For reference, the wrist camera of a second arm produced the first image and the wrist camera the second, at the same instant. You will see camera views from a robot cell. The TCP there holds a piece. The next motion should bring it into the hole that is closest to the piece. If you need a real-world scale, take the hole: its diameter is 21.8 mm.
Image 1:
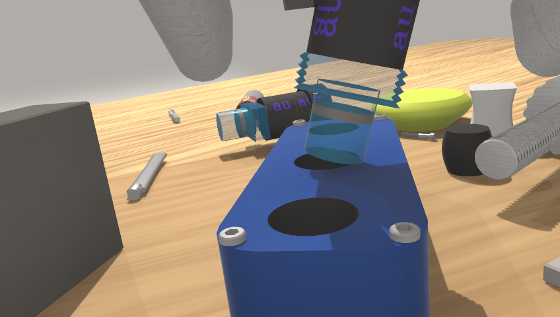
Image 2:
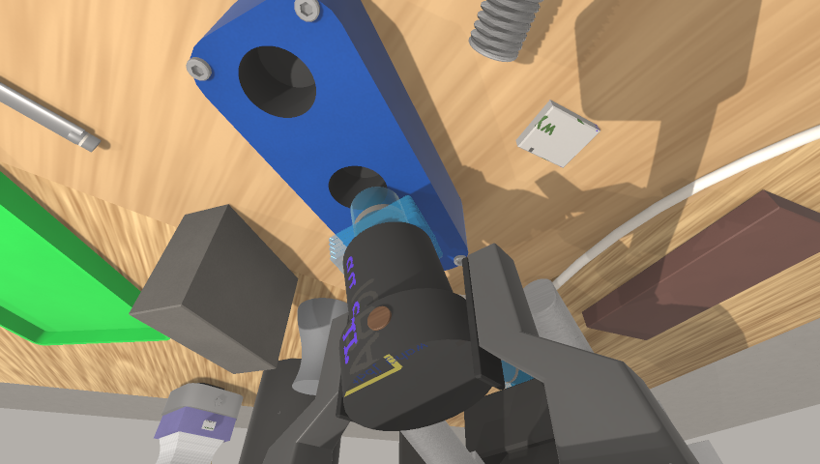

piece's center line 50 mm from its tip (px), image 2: [402, 308]
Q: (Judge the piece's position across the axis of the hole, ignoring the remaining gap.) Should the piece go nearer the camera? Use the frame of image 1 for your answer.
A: No
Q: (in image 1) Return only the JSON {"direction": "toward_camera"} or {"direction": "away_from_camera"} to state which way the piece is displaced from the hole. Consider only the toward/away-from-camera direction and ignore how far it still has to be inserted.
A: {"direction": "toward_camera"}
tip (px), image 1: [333, 155]
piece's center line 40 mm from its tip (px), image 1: [361, 24]
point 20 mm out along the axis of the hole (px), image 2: [352, 229]
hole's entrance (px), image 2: [358, 189]
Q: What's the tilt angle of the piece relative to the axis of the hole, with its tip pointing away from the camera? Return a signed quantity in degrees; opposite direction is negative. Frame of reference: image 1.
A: -3
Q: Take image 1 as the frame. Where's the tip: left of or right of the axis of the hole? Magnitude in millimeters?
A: right, 2.5 mm
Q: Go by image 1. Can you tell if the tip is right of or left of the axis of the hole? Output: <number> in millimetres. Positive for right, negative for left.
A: 2.5
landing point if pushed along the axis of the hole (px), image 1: [334, 166]
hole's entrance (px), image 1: [325, 159]
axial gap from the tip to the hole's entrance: 3.7 mm
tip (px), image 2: [375, 207]
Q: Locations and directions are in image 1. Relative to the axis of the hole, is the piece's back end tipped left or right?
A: right
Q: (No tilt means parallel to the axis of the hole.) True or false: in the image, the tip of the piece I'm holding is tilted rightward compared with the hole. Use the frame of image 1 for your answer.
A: False
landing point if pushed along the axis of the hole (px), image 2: [376, 200]
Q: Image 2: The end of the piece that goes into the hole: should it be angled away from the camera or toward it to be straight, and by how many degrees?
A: Toward the camera, 13°
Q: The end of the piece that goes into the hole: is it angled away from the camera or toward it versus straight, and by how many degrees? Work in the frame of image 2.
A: Away from the camera, 13°
